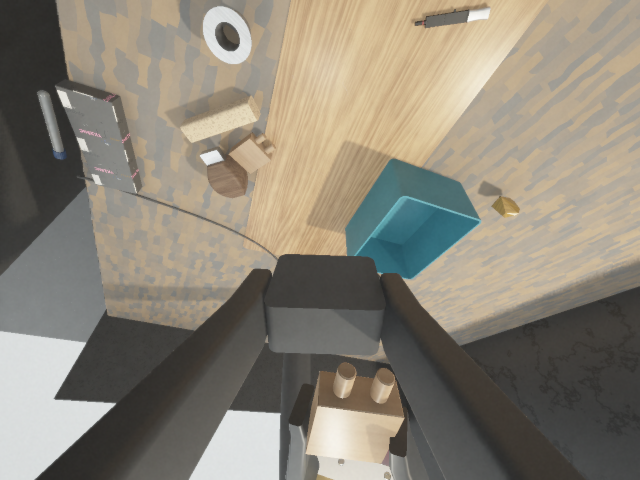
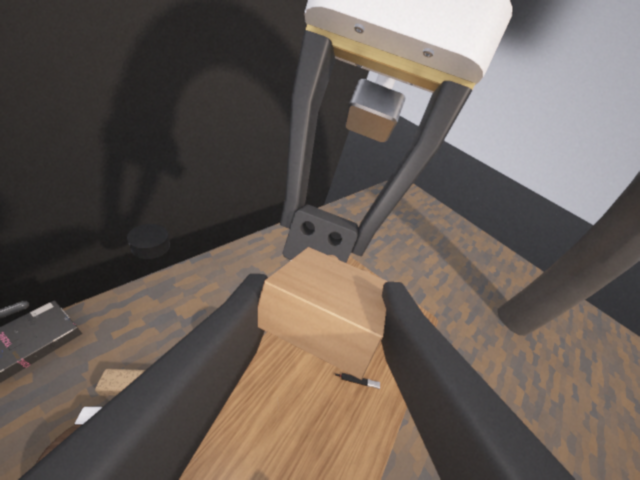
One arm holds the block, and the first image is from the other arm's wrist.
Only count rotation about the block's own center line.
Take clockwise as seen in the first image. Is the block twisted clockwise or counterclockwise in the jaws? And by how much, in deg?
Counterclockwise, 16°
